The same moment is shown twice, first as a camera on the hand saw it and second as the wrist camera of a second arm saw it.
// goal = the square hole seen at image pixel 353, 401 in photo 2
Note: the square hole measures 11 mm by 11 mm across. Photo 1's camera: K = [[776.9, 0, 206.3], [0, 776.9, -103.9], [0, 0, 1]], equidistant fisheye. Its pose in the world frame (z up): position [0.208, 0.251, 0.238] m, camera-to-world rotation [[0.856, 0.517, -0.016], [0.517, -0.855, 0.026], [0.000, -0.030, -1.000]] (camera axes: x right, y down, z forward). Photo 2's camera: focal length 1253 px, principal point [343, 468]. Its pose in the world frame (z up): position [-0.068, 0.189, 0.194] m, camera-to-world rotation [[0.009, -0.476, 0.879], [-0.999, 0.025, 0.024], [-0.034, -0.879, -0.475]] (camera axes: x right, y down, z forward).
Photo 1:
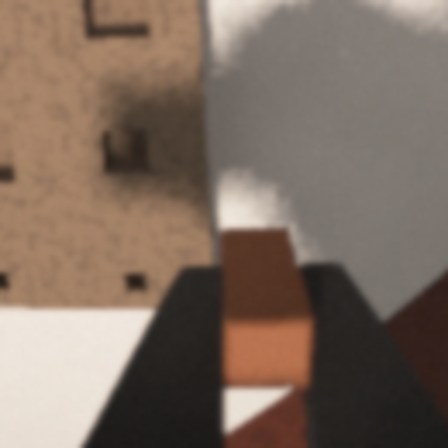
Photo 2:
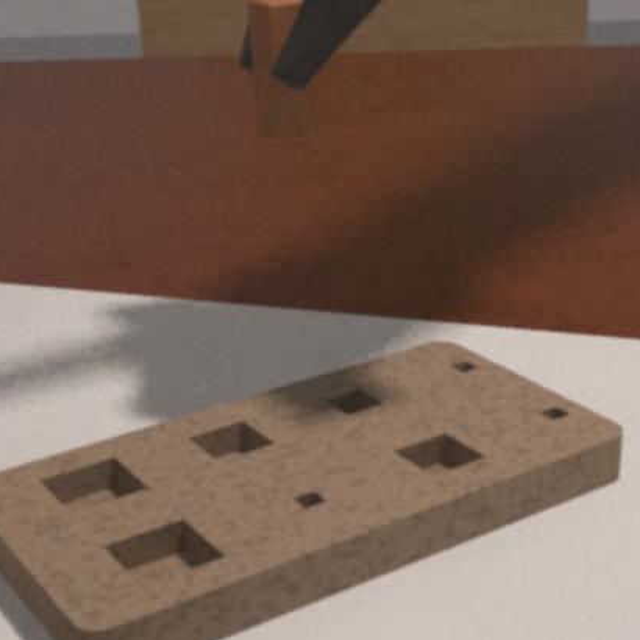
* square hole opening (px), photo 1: [125, 151]
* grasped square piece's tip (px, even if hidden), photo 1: [254, 256]
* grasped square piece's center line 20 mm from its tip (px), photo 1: [262, 313]
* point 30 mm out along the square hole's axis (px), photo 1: [110, 193]
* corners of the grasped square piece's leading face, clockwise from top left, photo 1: [224, 230], [284, 229], [282, 280], [224, 281]
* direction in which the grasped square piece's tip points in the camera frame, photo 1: [0.00, 0.03, 1.00]
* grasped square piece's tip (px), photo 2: [286, 136]
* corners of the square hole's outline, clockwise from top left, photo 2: [323, 400], [359, 389], [384, 403], [347, 415]
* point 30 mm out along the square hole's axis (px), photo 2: [350, 289]
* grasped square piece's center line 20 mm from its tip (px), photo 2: [282, 52]
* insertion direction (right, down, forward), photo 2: [0.03, 0.88, 0.48]
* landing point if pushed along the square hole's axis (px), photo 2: [299, 367]
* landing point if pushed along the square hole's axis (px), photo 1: [238, 148]
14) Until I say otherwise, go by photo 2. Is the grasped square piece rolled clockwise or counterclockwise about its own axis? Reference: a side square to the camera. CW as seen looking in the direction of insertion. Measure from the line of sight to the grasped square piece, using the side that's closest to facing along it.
counterclockwise
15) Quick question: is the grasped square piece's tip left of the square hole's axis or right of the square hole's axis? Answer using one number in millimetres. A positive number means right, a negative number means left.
-13.9
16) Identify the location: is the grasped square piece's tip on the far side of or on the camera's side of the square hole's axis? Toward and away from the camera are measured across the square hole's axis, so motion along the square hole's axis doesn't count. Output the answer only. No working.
far side
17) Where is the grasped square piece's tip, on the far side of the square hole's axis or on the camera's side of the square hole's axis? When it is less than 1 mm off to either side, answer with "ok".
far side
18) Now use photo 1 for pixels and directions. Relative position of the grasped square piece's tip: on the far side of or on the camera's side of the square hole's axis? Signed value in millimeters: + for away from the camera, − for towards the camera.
-3.7
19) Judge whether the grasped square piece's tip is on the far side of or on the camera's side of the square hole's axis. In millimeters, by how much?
3.7 mm to the camera's side
